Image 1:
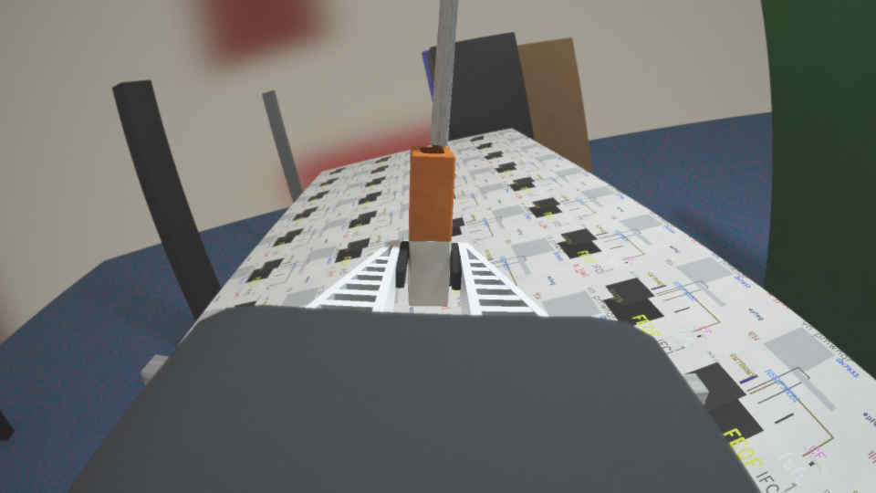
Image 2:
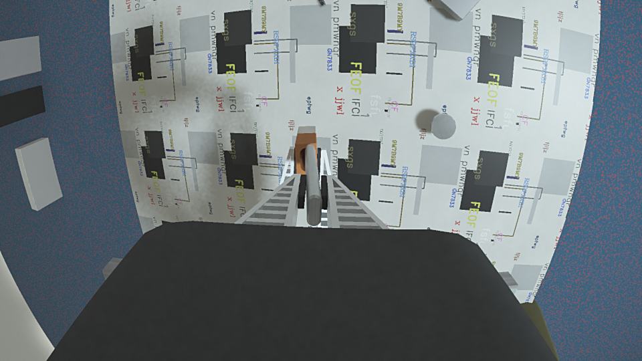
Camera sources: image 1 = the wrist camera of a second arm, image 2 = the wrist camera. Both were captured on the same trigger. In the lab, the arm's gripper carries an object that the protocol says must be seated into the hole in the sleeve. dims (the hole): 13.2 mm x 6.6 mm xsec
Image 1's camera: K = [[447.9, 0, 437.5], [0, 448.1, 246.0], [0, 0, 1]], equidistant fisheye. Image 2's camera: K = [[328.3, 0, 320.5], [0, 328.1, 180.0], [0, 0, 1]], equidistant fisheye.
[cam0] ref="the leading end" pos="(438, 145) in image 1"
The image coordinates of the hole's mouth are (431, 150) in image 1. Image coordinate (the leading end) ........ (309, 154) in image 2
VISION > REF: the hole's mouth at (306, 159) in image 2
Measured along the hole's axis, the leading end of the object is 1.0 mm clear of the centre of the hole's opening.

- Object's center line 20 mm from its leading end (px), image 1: (443, 76)
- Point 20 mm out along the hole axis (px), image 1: (434, 78)
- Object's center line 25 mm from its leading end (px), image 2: (311, 169)
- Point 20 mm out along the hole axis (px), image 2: (305, 172)
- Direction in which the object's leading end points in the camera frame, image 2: [-0.05, -0.35, 0.93]
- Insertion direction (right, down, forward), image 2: [-0.02, -0.37, 0.93]
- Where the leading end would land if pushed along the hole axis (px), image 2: (309, 154)
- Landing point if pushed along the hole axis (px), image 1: (438, 149)

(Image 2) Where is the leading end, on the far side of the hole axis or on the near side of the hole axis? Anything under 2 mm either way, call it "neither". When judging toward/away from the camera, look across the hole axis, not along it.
Near side

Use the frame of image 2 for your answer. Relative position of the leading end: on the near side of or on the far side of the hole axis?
Near side

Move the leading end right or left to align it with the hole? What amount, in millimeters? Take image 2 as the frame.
1.8 mm left

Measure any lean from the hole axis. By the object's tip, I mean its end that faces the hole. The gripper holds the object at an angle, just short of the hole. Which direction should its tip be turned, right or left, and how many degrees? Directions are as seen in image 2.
Right, 2 degrees
